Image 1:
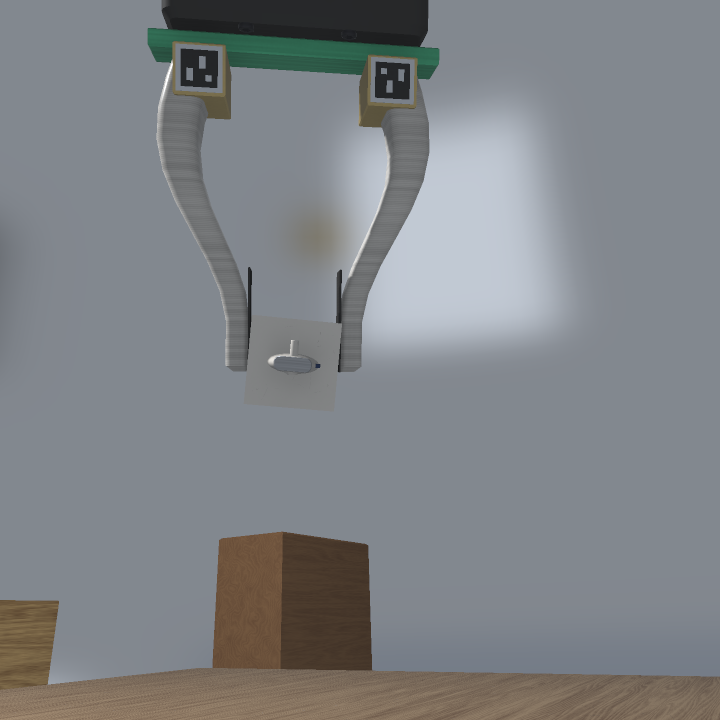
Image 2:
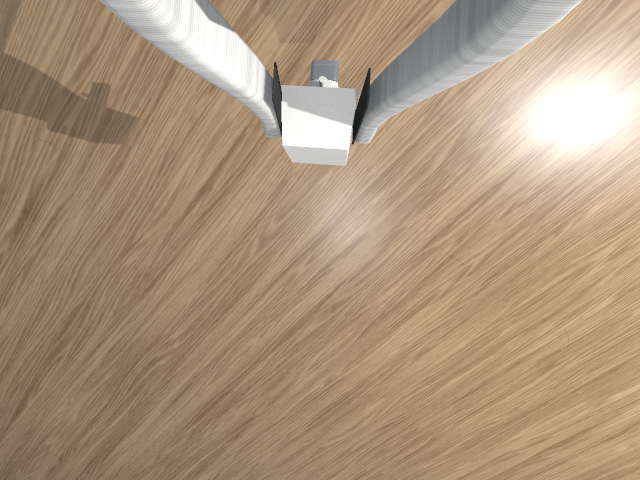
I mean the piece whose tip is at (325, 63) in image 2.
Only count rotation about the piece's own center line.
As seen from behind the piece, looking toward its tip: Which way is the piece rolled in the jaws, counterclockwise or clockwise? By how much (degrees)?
counterclockwise, 5°
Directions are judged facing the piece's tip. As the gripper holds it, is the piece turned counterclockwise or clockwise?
clockwise
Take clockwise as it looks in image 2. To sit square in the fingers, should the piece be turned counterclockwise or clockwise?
clockwise
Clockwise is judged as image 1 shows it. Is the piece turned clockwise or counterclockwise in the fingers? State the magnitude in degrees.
clockwise, 5°
